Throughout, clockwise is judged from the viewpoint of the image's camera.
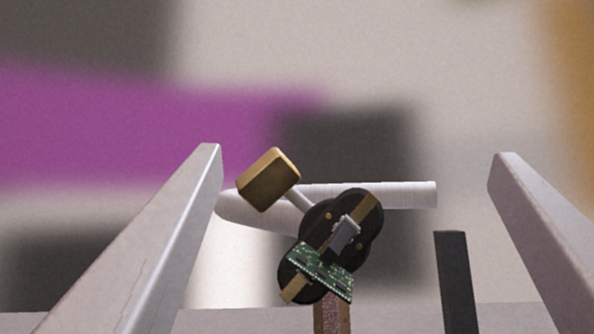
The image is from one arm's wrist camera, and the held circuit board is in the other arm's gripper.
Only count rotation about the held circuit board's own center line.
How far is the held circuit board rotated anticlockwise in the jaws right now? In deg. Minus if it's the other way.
12
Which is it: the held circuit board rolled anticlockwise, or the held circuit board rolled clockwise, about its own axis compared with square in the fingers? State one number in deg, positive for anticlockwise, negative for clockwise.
12
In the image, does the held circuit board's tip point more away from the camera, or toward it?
toward
